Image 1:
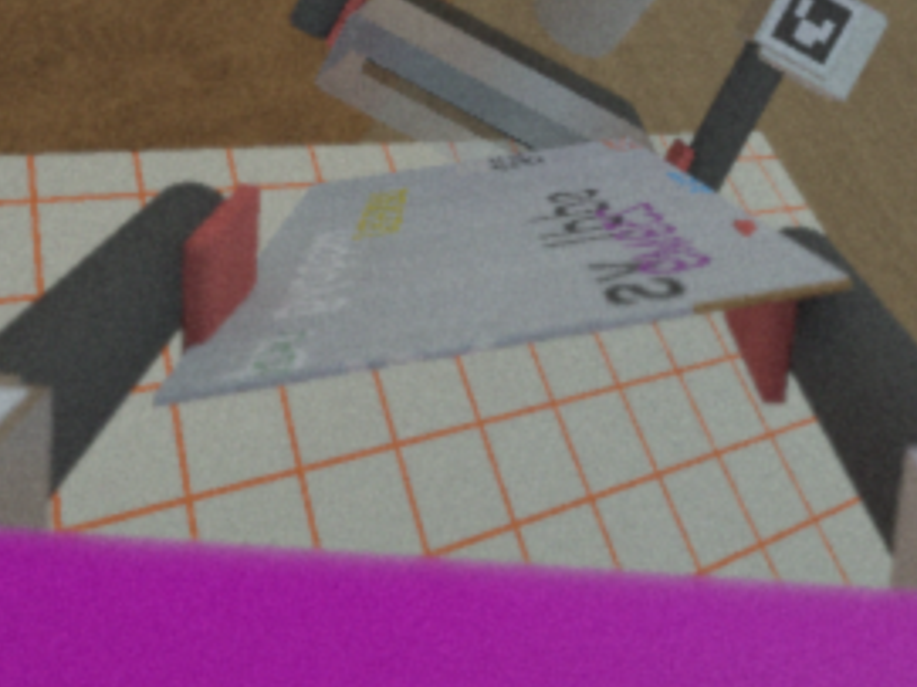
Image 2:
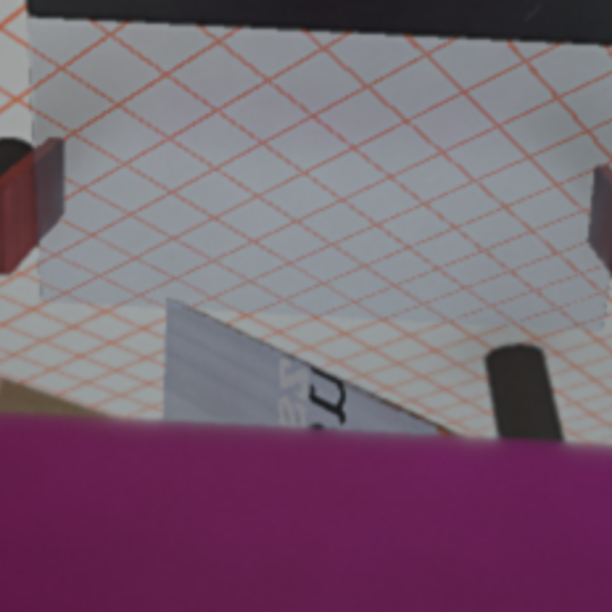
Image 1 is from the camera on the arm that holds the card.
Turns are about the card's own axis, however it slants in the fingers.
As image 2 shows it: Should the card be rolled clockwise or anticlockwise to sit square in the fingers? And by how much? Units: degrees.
12.0° anticlockwise
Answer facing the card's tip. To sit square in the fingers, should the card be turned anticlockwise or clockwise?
Anticlockwise
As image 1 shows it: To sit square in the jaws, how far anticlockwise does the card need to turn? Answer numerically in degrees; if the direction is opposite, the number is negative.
-12.0
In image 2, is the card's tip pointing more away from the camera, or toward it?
Toward
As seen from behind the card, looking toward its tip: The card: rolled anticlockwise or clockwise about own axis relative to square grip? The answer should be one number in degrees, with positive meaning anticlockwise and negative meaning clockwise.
12.0
